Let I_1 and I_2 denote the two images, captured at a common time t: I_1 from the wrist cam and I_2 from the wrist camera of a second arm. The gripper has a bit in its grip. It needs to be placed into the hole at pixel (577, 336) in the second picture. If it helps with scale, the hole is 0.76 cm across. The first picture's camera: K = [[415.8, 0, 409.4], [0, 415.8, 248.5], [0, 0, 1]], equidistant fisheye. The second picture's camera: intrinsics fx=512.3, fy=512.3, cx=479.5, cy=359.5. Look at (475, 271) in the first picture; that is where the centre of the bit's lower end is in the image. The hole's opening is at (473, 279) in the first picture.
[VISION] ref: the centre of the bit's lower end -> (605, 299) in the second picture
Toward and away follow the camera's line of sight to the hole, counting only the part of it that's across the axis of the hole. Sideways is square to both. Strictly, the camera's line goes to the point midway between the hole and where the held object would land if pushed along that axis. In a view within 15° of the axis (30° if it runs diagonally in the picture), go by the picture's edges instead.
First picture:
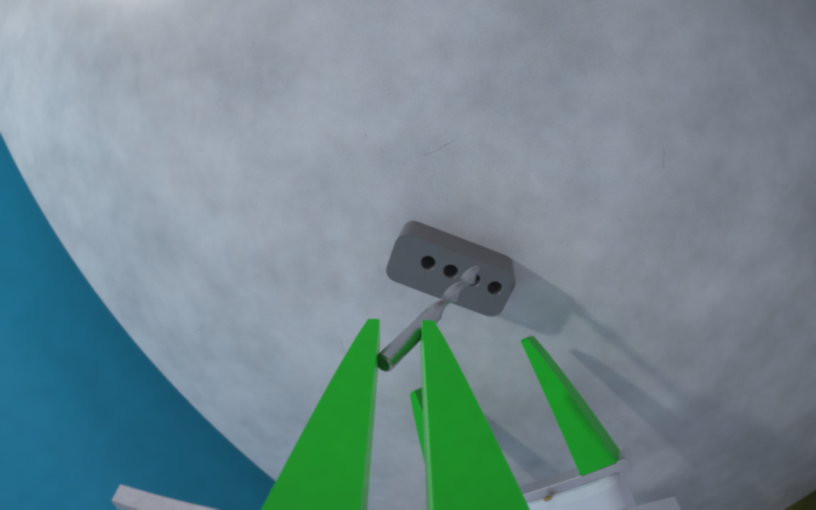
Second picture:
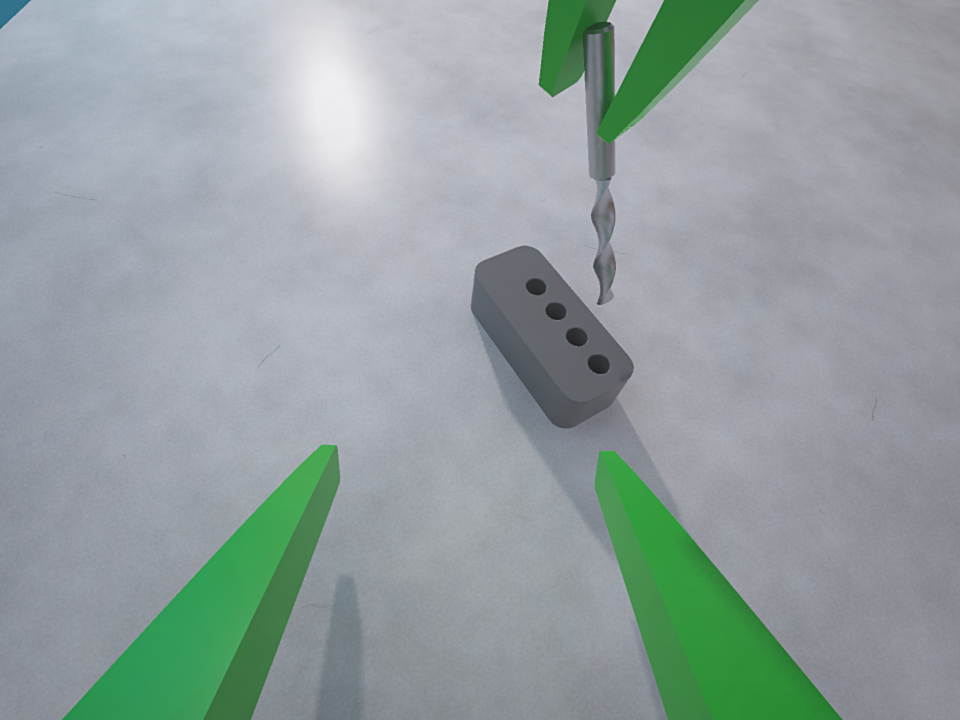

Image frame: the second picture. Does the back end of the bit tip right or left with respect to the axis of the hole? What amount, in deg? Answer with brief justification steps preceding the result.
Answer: Leading end at (605, 299)
50 mm back along its center line: (601, 154)
If it were straight, that would be at (664, 176)
The difference has a component of 67.1 px left
At about 3.89 px/mm, that's 67.1 / 3.89 = 17.2 mm
Its back end leans asin(17.2 / 50) = 20° that way, so its leading end points right
So: 20 deg left
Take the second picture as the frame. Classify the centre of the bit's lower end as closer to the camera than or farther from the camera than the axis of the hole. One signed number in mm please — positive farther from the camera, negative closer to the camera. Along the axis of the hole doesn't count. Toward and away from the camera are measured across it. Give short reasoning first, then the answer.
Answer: The second picture: leading end at (605, 299), hole at (577, 336)
The first picture: leading end at (475, 271), hole at (473, 279)
Let g be the gap along the axis, d the offset away from the second picture's camera, and s the offset to the right in the second picture
s ≈ 3.4 mm
In the second picture it looks 14.9 mm out along the axis: 0.61 g + 0.79 d - 0.01 s = 14.9
In the first picture it looks -4.0 mm out along the axis: 0.46 g - 0.86 d - 0.22 s = -4.0
Solving: g = 11.6 mm, d = 10.0 mm
So: 10.0
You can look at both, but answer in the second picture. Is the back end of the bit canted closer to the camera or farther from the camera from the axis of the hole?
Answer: farther
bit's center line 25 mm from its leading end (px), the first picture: (453, 294)
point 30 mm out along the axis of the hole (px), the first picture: (470, 310)
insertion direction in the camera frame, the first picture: [0.17, -0.40, 0.90]
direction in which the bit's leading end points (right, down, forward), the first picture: [0.51, -0.35, 0.79]
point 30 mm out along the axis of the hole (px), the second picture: (602, 279)
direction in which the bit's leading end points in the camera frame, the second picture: [0.19, 0.69, 0.69]
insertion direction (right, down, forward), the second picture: [-0.09, 0.52, 0.85]
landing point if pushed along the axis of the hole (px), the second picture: (595, 319)
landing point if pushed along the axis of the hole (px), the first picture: (475, 261)
